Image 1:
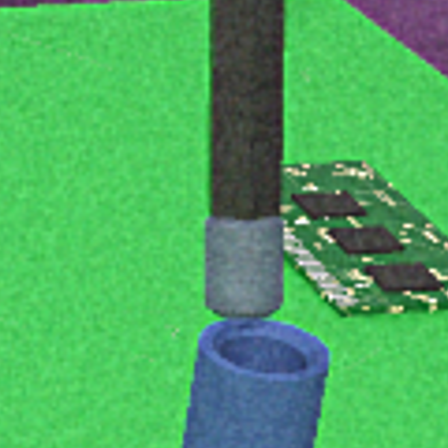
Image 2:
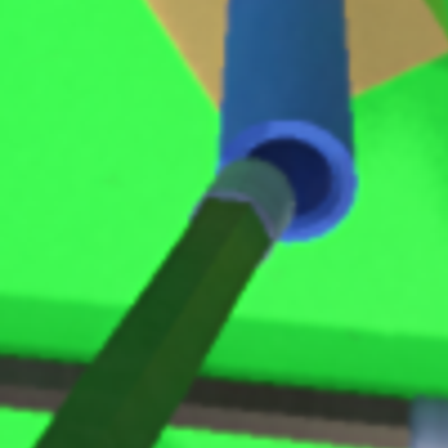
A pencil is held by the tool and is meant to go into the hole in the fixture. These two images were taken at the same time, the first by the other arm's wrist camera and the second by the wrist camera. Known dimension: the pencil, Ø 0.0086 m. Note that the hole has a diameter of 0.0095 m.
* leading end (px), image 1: [242, 312]
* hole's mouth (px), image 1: [264, 348]
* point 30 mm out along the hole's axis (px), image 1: [307, 95]
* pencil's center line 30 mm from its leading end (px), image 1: [246, 39]
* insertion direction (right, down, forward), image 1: [-0.06, 0.89, 0.45]
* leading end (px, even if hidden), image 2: [254, 195]
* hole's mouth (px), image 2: [286, 182]
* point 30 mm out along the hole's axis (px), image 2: [286, 354]
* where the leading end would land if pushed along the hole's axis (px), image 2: [254, 179]
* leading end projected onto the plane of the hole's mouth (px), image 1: [238, 338]
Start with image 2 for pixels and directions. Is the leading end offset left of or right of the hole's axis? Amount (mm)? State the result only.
left, 3.2 mm
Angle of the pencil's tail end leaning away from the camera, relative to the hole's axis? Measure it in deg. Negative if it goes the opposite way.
-9
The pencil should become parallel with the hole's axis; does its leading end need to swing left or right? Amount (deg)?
left, 12°
